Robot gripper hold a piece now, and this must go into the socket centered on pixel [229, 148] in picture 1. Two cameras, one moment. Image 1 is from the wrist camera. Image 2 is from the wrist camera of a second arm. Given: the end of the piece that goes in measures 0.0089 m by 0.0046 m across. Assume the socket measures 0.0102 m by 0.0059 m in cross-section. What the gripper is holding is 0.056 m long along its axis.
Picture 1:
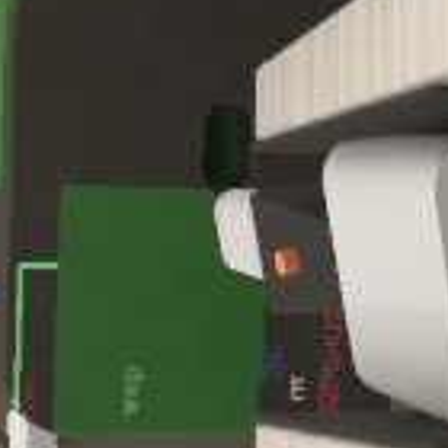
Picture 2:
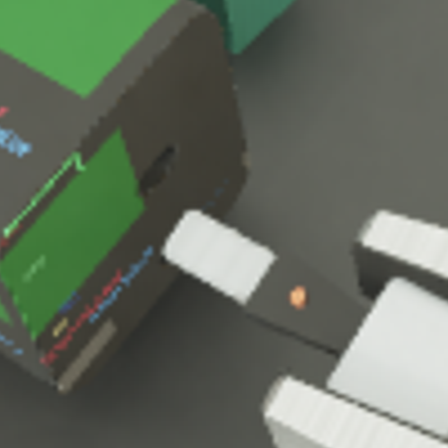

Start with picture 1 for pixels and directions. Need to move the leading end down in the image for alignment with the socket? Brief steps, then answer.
Leading end at (237,229), socket at (229,148)
Gap along the axis ≈ 12.1 mm
Pushed straight in, it lands at (197,222)
Its miss has a component of 76.9 px down in the image
Scale that way ≈ 8.82 px/mm
Offset = 76.9 / 8.82 = 8.7 mm
=> No
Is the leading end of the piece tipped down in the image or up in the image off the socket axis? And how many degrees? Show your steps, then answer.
Leading end at (237,229)
30 mm back along its center line: (352,256)
If it were straight, that would be at (369,254)
The difference has a component of 4.0 px down in the image
At about 11.51 px/mm, that's 4.0 / 11.51 = 0.3 mm
Its back end leans asin(0.3 / 30) = 1° that way, so its leading end points up in the image
=> Up, 1°
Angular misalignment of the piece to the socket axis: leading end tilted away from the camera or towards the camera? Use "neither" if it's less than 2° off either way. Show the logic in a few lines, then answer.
If it were straight, the piece would be seen about 23° from end-on
It's seen about 20° from end-on
Its back end leans 23 - 20 = 3° towards the camera, so its leading end points away from the camera
=> Away
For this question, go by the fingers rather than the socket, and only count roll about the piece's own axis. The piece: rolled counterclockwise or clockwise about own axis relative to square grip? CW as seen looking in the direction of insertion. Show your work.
Across its leading end, its midline runs from (231,191) to (244,268)
Square in the fingers, that would run from (239,190) to (236,269)
So it's rolled about 13° counterclockwise
=> Counterclockwise
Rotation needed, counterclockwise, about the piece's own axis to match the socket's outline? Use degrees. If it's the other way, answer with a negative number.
-14
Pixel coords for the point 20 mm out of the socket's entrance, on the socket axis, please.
(304,152)
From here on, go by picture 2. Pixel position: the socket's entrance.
(157,171)
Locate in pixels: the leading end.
(180,233)
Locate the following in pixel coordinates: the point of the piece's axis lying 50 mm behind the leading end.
(441,383)
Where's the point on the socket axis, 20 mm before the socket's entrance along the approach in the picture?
(253,227)
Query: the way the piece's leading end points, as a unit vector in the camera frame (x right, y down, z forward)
[-0.83, -0.41, 0.37]
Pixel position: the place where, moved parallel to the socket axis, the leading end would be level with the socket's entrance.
(121,198)
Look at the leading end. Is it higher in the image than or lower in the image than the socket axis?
Lower
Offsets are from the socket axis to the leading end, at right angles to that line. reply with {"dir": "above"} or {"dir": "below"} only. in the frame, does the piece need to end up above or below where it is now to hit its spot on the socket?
{"dir": "above"}
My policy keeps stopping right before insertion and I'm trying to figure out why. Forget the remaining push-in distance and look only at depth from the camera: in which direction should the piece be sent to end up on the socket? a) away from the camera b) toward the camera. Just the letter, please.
a
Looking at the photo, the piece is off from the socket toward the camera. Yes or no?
Yes
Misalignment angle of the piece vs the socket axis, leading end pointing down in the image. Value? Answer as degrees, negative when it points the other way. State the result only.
+1
